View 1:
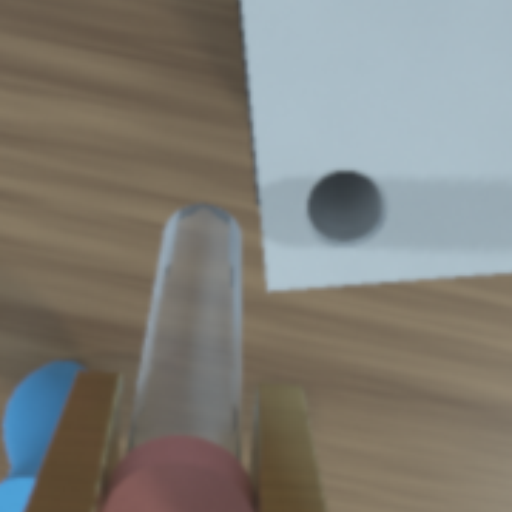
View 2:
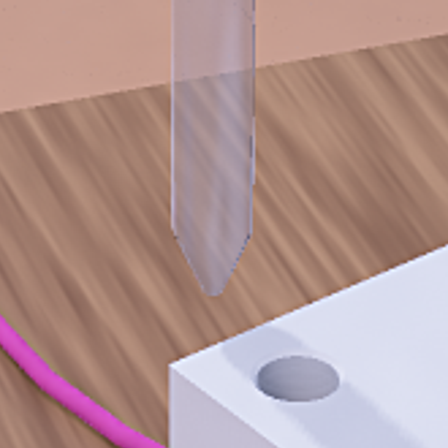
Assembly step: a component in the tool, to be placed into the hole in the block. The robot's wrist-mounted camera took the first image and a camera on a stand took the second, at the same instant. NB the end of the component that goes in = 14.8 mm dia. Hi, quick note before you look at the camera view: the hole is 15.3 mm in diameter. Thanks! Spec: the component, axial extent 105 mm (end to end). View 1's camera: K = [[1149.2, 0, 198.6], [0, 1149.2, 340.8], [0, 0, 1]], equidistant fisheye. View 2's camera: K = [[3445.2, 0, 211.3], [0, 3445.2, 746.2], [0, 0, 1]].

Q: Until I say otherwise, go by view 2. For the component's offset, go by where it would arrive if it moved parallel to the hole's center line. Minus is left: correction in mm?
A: 16.0 mm
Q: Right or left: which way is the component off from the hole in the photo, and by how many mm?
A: Left, 16.0 mm
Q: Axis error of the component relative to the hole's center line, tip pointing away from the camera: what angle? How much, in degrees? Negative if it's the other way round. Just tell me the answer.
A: 0
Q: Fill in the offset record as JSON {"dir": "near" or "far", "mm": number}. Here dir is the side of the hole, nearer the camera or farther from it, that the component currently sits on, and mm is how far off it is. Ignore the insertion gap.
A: {"dir": "far", "mm": 23.2}
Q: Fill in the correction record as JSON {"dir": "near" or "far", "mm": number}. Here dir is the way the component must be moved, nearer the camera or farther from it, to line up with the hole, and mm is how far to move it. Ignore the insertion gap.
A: {"dir": "near", "mm": 23.2}
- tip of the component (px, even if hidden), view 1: [204, 216]
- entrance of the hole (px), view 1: [345, 207]
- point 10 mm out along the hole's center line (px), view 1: [349, 225]
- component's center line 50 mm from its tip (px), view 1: [195, 324]
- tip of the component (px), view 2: [212, 290]
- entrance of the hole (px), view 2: [297, 374]
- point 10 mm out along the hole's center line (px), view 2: [298, 329]
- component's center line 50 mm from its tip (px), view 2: [213, 53]
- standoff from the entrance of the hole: 3.1 mm
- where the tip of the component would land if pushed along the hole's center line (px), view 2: [212, 304]
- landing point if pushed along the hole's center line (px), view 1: [204, 211]
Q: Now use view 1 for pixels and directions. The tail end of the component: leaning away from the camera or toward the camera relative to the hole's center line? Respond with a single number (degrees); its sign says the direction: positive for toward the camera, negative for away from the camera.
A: 0
